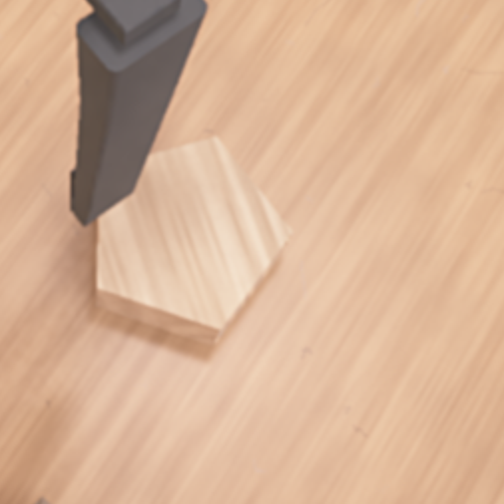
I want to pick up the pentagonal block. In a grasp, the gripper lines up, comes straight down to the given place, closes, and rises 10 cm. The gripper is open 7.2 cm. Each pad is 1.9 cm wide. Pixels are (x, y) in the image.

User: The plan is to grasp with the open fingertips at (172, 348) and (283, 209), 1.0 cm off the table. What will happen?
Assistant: It's held firmly, and lifts cleanly.
